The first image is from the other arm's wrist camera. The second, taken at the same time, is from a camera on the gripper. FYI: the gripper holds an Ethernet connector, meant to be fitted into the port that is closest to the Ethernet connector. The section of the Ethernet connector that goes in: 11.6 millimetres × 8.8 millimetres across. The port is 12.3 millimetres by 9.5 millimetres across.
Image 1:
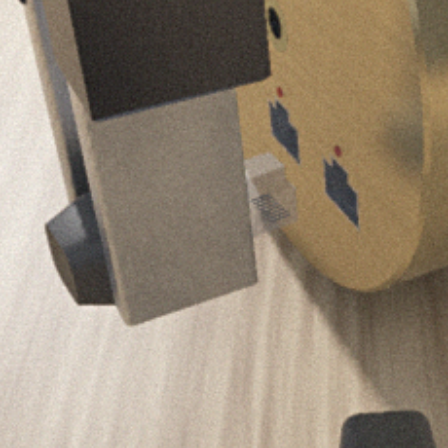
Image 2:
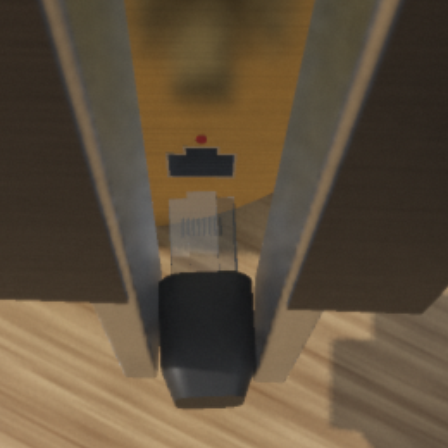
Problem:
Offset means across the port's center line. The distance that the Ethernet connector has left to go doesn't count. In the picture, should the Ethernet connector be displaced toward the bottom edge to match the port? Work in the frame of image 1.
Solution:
Yes
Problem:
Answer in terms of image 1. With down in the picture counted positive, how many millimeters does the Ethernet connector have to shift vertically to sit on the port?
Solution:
4 mm
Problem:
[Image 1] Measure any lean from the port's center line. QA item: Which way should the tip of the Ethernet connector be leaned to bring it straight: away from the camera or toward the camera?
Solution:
The tip should be leaned 2° toward the camera.
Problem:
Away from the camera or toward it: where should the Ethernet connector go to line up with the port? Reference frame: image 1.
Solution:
Away from it
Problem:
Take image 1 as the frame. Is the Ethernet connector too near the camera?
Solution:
Yes
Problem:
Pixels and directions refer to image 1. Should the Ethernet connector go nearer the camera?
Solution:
No
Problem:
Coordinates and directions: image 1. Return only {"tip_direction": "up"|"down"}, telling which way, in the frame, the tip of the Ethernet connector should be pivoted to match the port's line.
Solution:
{"tip_direction": "down"}
